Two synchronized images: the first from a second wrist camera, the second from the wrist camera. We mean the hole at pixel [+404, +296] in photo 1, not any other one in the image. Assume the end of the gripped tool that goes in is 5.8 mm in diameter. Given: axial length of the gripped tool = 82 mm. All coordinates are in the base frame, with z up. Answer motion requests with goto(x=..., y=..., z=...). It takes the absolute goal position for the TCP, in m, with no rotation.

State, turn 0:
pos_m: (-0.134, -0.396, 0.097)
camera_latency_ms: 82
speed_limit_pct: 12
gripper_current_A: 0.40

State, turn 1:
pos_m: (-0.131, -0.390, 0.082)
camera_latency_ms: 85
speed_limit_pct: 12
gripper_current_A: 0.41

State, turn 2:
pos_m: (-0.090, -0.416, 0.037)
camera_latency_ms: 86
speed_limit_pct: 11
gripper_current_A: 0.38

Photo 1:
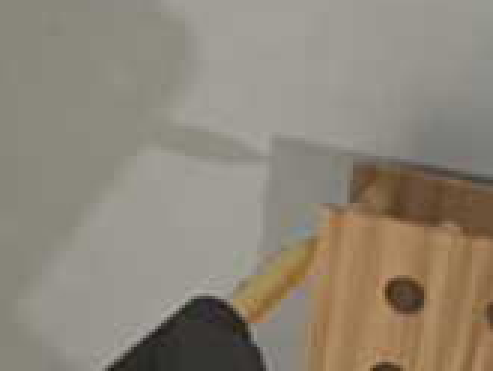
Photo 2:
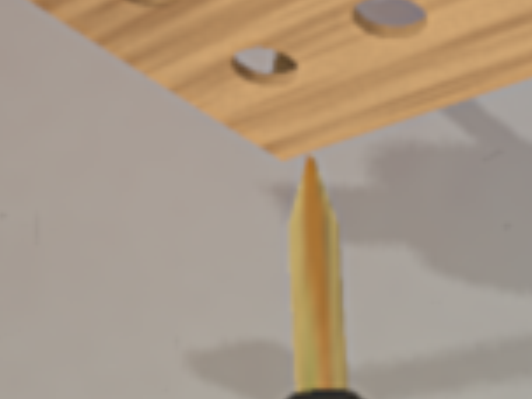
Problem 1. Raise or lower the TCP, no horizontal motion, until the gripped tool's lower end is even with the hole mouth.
goto(x=-0.090, y=-0.416, z=0.036)
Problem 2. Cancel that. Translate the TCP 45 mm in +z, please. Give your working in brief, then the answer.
Now at (-0.090, -0.416, 0.037)
Move by (0.000, 0.000, 0.045)
x: -0.090 + 0.000 = -0.090
y: -0.416 + 0.000 = -0.416
z: 0.037 + 0.045 = 0.082
Answer: goto(x=-0.090, y=-0.416, z=0.082)
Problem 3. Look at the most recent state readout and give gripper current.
0.38 A
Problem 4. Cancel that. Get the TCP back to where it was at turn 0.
goto(x=-0.134, y=-0.396, z=0.097)
